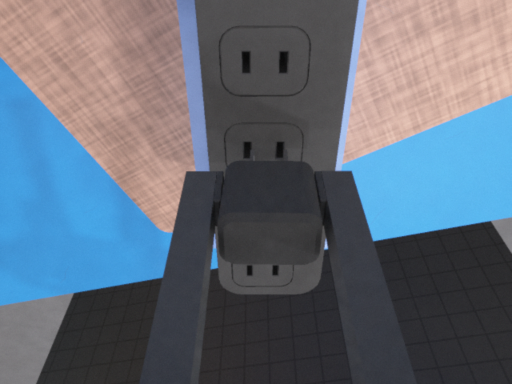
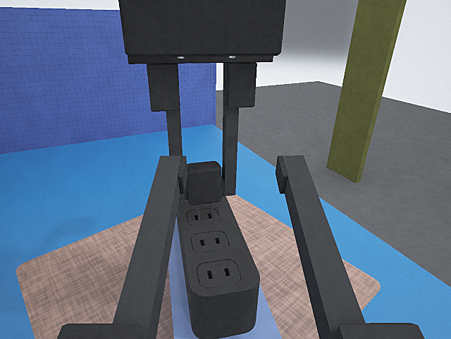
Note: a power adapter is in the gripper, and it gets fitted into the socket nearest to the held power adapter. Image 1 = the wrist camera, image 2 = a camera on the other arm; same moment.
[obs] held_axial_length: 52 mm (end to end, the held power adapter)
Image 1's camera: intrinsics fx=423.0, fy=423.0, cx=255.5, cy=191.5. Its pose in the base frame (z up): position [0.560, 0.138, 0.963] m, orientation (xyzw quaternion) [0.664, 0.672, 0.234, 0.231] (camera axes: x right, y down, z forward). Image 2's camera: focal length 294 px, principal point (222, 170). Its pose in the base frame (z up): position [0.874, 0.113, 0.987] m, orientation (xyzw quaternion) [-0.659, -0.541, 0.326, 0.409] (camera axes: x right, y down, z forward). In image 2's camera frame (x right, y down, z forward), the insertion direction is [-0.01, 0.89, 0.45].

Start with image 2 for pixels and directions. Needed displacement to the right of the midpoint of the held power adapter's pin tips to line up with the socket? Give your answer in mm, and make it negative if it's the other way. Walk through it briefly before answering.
Tip at (205, 217), socket at (203, 216)
Gap along the axis ≈ 0.5 mm
Pushed straight in, it lands at (205, 217)
Its miss has a component of 2.5 px to the right
Scale that way ≈ 1.08 px/mm
Offset = 2.5 / 1.08 = 2.3 mm
Answer: -2.3
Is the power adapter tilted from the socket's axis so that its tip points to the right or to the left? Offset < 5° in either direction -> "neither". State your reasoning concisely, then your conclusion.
Tip at (205, 217)
50 mm back along its center line: (203, 167)
If it were straight, that would be at (204, 169)
The difference has a component of 1.8 px to the left
At about 1.17 px/mm, that's 1.8 / 1.17 = 1.5 mm
Its tail end leans asin(1.5 / 50) = 2° that way, so its tip points to the right
Answer: neither
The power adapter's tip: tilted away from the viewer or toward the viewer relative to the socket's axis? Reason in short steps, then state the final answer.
If it were straight, the power adapter would be seen about 54° from end-on
It's seen about 58° from end-on
Its tail end leans 58 - 54 = 4° away from the viewer, so its tip points toward the viewer
Answer: Toward
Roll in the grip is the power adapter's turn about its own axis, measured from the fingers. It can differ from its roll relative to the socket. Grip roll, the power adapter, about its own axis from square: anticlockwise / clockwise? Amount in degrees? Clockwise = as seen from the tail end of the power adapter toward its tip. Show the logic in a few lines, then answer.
Across its tip, its midline runs from (198, 218) to (213, 216)
Square in the fingers, that would run from (198, 218) to (213, 216)
So it's rolled about 0°
Answer: 0°
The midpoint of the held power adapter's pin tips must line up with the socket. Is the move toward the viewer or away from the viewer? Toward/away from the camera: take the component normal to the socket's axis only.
Away
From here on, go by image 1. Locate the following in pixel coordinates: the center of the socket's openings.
(263, 150)
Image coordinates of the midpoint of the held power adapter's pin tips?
(268, 156)
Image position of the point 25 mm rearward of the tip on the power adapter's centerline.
(269, 192)
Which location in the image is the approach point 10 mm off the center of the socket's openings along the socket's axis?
(264, 165)
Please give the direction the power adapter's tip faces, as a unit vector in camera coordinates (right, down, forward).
[0.02, -0.56, 0.83]
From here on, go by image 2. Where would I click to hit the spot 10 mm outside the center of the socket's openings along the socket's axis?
(202, 207)
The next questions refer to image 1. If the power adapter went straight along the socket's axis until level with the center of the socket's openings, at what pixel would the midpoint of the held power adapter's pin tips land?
(268, 155)
